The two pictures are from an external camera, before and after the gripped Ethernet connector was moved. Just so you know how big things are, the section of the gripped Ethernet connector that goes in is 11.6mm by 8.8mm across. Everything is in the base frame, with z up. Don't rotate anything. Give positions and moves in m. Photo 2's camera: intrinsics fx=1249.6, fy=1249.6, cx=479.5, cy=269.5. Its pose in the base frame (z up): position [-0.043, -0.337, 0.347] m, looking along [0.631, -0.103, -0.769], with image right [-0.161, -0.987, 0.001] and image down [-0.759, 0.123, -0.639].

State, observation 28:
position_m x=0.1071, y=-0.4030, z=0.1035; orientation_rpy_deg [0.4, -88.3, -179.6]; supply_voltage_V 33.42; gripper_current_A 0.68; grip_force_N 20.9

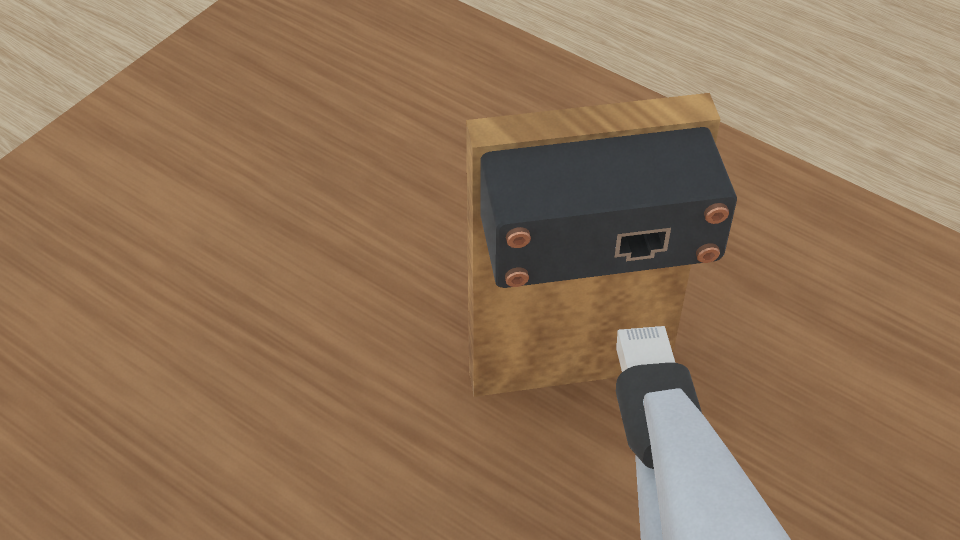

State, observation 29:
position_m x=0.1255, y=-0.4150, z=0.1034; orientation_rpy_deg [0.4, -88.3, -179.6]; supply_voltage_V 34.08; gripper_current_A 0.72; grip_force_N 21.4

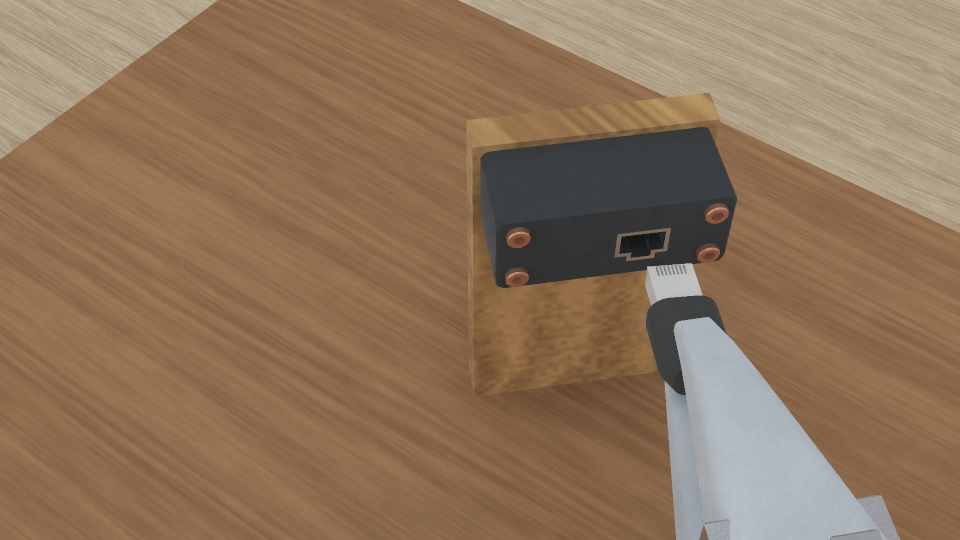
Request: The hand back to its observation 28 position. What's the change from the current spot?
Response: x=-0.0184, y=0.0120, z=0.0001
